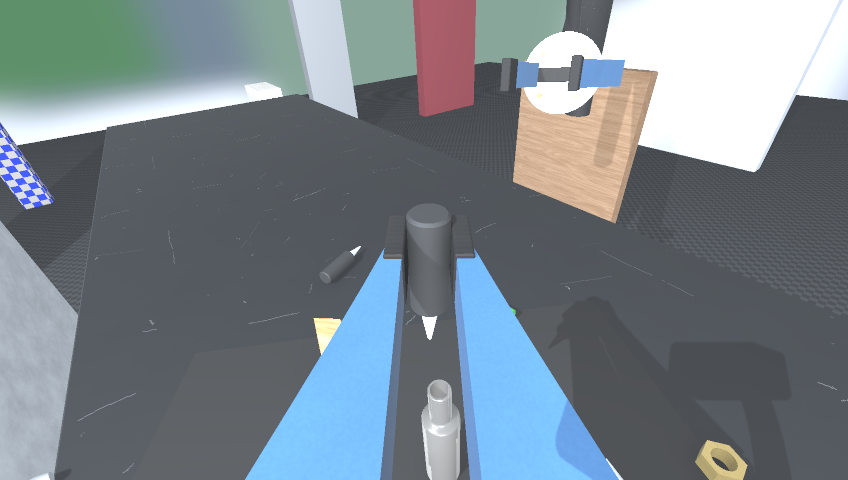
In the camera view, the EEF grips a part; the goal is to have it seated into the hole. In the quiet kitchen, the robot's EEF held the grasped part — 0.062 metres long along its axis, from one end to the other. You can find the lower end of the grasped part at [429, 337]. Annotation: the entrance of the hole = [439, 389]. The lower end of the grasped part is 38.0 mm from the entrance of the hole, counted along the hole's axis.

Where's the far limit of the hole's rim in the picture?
[438, 381]

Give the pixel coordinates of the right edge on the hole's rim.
[449, 389]

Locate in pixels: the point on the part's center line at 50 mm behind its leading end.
[428, 242]

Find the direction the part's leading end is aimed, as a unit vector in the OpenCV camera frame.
[0.01, 0.82, 0.58]

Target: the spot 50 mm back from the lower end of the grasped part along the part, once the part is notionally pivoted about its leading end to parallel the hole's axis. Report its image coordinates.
[423, 240]

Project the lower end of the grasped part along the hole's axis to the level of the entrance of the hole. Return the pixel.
[433, 391]

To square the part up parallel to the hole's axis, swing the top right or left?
Left

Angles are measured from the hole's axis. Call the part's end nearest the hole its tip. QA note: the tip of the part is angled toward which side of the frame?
Left

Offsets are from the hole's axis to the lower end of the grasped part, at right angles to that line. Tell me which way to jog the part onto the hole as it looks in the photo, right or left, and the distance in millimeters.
Right, 3 millimeters

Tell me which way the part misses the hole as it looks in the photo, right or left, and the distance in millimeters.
Left, 3 millimeters

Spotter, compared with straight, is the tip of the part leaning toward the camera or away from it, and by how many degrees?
Away from the camera, 1.8°

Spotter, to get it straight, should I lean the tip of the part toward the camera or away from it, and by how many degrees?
Toward the camera, 1.8°
